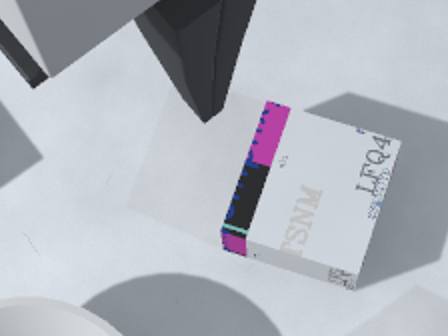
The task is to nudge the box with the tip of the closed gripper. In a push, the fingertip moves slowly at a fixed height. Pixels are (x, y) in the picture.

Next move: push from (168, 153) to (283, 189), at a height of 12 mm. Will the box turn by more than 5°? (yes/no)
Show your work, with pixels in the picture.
In the picture, it goes mostly right.
The center of mass is at (310, 196).
The push's line passes through the center of mass.
Pushing right, through the center of mass, slides it with almost no turn.
Answer: no
